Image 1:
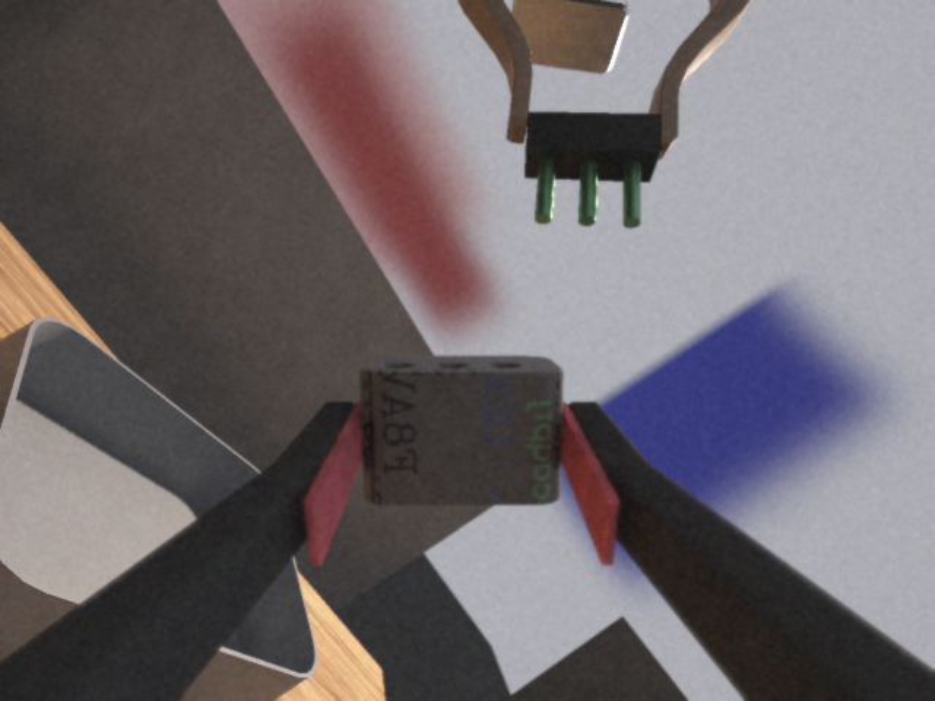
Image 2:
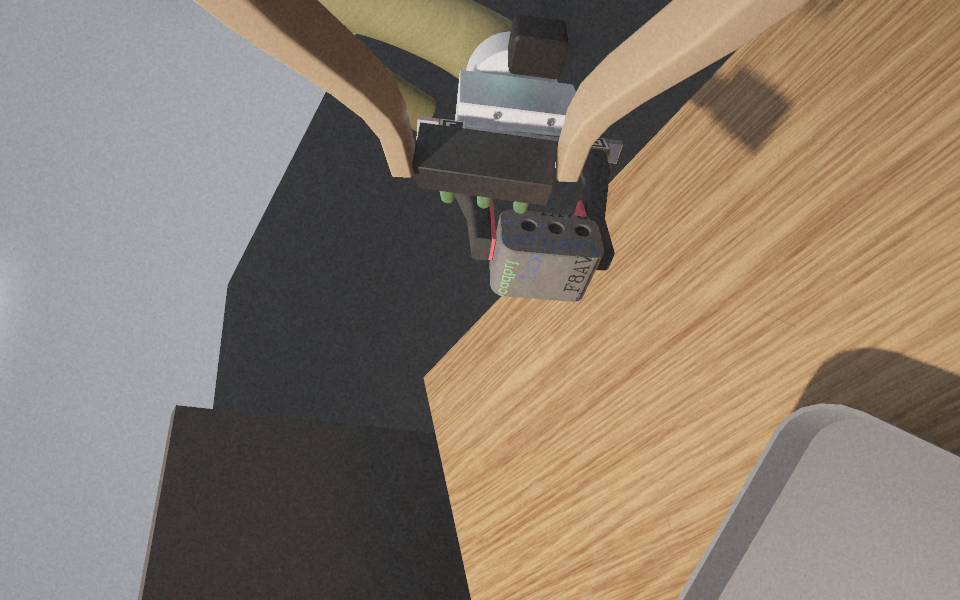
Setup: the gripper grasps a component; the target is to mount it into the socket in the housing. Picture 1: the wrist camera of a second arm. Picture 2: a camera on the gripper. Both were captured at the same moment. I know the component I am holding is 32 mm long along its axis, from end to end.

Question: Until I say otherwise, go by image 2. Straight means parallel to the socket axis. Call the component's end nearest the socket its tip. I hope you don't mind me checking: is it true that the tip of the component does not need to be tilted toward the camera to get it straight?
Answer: No
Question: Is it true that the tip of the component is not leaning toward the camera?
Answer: Yes
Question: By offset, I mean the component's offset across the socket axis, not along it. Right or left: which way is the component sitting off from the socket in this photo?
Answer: left
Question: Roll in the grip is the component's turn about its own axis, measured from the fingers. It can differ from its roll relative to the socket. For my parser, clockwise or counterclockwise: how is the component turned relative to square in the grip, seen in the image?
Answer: clockwise
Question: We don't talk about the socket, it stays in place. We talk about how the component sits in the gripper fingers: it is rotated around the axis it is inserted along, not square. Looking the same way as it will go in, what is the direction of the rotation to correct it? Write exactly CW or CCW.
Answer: CCW
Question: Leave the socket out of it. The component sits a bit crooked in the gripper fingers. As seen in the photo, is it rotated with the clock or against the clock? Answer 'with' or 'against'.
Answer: with
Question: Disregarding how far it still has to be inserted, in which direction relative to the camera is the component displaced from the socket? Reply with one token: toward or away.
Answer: toward
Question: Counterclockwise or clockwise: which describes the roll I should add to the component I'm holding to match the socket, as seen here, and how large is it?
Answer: Counterclockwise, 7°.
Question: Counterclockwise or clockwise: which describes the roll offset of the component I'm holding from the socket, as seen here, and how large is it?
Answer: Clockwise, 7°.
